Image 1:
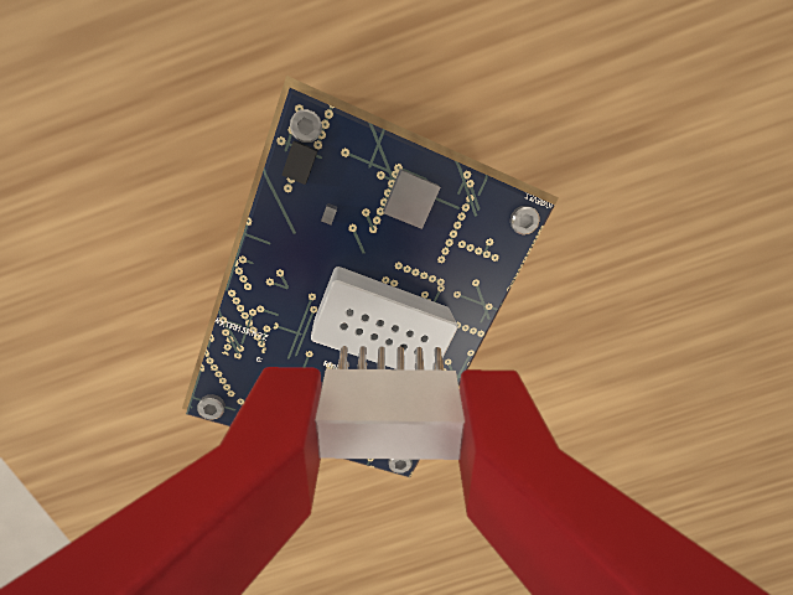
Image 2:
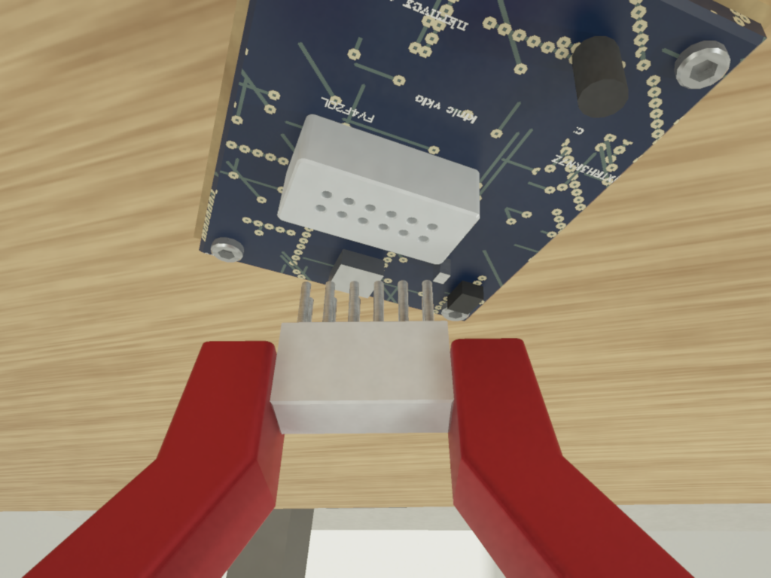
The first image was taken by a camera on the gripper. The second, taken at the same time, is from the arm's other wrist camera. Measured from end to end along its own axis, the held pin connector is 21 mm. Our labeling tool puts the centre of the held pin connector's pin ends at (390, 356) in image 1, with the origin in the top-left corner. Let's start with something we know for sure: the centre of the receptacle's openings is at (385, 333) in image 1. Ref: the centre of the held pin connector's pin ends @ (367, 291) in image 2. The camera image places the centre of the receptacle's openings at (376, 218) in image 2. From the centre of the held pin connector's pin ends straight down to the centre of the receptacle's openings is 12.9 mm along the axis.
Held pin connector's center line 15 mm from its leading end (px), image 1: (390, 413)
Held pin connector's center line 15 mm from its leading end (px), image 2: (364, 378)
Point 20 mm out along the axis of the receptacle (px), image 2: (365, 330)
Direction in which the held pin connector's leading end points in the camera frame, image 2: [0.00, -0.75, 0.66]
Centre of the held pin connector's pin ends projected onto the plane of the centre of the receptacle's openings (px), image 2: (374, 223)
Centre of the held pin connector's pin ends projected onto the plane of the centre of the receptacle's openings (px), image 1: (386, 327)

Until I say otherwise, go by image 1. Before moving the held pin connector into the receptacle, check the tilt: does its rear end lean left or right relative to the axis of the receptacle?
Left

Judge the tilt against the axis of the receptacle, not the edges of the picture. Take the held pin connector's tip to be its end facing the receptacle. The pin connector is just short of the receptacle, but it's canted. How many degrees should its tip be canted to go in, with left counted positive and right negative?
+5.2°

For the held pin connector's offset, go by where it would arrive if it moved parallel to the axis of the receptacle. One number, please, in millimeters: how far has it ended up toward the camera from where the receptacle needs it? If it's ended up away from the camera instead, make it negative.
+1.2 mm

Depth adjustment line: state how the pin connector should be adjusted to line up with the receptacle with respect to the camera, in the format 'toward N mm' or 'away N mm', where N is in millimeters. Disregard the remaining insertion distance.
away 1.2 mm

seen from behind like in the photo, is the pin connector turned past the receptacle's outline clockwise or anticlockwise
anticlockwise

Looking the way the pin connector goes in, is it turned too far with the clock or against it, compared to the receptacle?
Against it

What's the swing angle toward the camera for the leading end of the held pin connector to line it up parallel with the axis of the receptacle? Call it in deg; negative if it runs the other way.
-8.1
